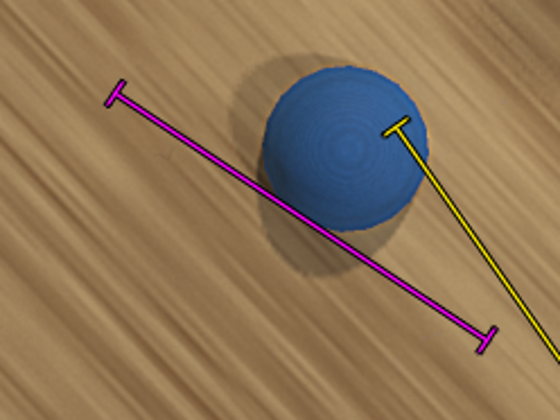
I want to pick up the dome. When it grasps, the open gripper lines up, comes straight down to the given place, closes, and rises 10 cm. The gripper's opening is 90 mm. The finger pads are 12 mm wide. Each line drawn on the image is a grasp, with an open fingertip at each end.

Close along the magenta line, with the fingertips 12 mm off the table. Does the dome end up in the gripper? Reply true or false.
false
